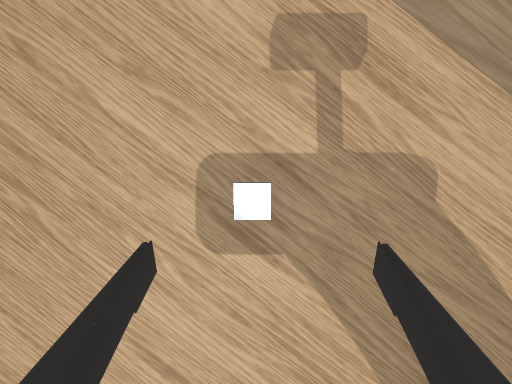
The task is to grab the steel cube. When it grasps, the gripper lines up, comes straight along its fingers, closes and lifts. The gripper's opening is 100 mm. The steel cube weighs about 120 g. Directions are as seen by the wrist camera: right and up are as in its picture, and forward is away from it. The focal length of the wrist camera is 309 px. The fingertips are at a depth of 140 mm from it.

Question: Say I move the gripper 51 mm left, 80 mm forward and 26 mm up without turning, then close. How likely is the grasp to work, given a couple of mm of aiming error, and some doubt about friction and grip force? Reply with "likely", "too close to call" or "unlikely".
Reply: unlikely

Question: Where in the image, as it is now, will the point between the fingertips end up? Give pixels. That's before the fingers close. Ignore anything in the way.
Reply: [189, 197]

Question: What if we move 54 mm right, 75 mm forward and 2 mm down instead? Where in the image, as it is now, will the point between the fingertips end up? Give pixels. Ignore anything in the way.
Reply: [338, 237]

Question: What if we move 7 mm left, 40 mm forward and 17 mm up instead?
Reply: [250, 213]
